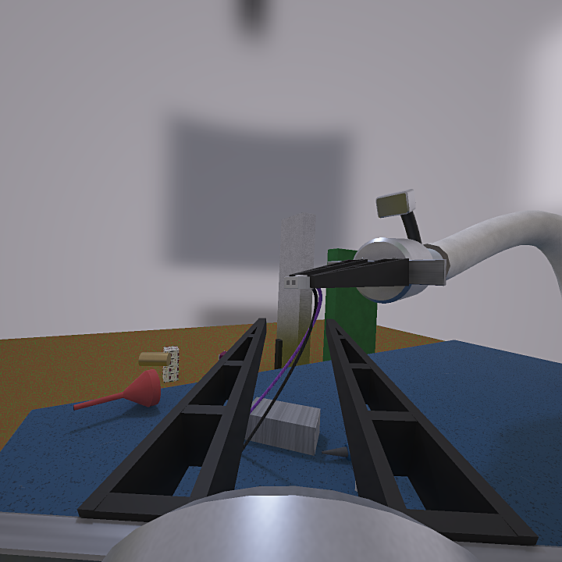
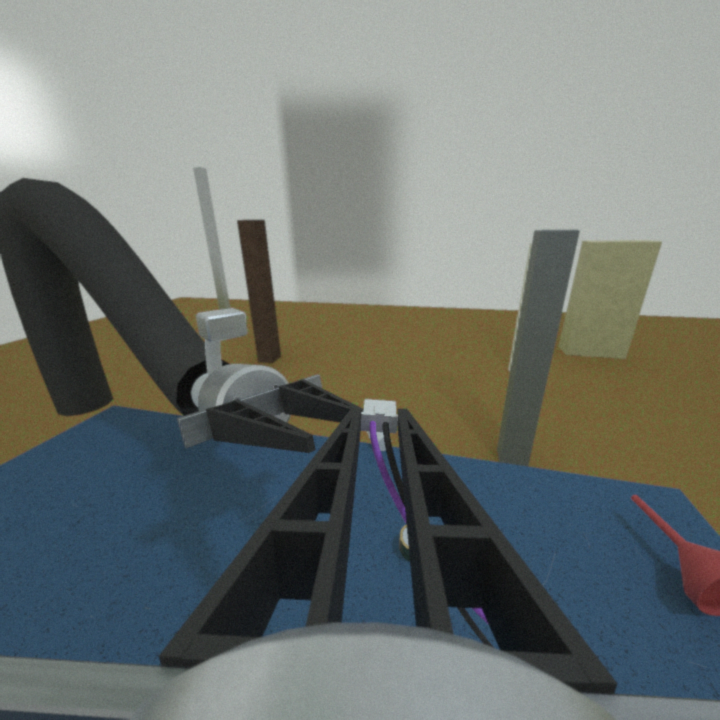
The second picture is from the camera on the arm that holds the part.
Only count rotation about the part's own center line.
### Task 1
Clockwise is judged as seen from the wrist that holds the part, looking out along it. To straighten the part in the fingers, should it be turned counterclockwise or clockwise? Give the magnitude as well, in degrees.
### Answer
counterclockwise, 3 deg
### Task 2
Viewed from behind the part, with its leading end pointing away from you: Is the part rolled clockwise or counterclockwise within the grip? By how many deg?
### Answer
clockwise, 3 deg
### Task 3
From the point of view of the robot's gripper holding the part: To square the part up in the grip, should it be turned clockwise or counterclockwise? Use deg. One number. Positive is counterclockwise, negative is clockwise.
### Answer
3
